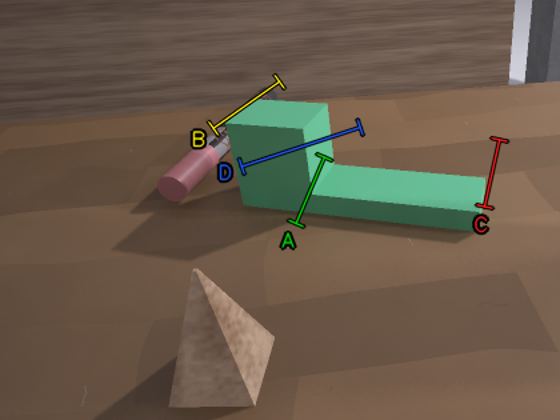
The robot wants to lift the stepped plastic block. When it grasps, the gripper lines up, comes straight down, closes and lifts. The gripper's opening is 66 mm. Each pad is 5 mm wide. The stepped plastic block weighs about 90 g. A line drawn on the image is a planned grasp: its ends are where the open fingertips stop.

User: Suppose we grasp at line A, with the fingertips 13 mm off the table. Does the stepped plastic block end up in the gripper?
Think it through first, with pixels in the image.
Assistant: Open fingertips: (296, 223) and (324, 157)
Way in: clear.
The fingers overlap it by 36 mm from their tips.
Width at the pads: 32 mm
Once gripped, the pads press on it head-on.
Weight: about 90 g
Center of mass: (322, 168), 5 mm horizontally from the middle of where it's gripped
The pads can hold that.
Answer: Yes.
